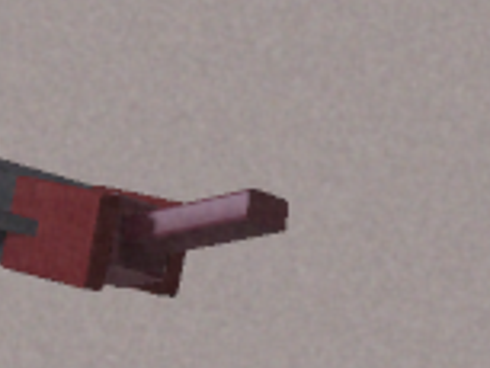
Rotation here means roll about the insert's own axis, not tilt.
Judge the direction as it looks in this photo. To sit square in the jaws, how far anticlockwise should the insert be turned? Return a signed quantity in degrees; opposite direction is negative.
11
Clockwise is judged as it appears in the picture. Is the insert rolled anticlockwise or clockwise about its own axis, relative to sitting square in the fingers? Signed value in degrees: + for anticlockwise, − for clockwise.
-11
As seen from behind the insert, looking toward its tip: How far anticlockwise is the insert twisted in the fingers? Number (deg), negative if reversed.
11
